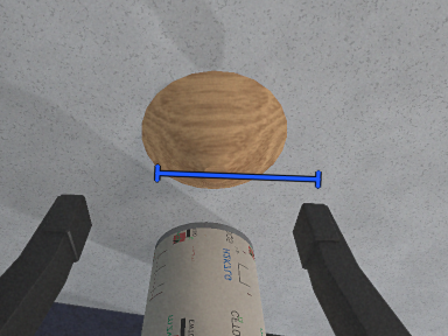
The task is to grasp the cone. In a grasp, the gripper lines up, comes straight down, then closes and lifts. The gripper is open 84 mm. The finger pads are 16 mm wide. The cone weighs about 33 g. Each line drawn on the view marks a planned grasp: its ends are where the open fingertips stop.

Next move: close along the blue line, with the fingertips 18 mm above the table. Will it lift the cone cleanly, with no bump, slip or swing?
No.
